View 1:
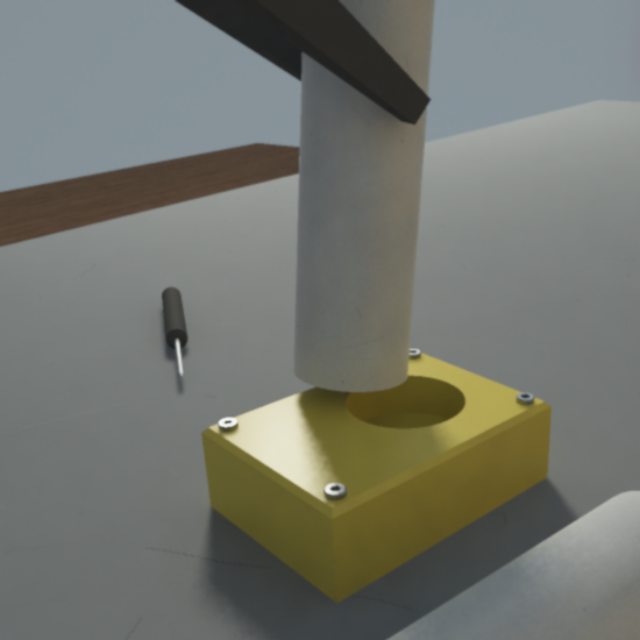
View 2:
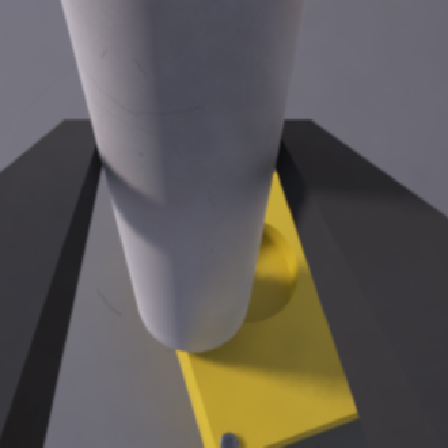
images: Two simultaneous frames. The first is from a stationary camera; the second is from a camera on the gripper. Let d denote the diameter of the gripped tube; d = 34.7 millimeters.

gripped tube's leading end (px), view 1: (350, 371)
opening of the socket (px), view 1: (405, 400)
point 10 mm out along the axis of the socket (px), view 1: (405, 369)
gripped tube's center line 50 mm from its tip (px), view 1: (359, 206)
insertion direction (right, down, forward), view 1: [0.02, 0.92, 0.39]
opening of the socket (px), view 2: (244, 267)
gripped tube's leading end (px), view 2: (193, 295)
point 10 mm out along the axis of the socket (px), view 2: (248, 258)
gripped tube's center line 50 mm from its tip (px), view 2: (191, 220)
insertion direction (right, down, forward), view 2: [-0.03, 0.50, 0.87]
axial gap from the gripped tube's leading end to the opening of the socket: 4.3 mm
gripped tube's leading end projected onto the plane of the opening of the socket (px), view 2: (192, 298)
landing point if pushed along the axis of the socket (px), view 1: (351, 384)
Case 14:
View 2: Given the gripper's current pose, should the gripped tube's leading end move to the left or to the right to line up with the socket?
right
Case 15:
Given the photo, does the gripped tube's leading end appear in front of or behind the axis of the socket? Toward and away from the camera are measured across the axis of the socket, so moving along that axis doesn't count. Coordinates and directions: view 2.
in front
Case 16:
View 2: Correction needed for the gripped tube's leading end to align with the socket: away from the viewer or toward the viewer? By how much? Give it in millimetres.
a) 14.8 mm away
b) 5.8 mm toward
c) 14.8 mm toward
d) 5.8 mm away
a
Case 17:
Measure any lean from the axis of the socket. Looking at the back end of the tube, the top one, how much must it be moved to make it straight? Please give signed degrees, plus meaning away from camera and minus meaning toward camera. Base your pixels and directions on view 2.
-5°
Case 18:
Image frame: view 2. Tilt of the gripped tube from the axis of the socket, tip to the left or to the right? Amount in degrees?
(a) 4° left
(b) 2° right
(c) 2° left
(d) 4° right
d
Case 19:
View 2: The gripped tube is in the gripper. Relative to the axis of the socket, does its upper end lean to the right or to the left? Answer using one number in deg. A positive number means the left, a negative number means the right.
4
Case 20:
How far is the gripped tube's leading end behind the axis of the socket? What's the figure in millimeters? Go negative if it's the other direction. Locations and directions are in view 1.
12.0
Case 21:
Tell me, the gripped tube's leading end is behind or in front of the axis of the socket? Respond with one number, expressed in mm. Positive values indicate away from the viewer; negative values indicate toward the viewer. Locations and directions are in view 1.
12.0
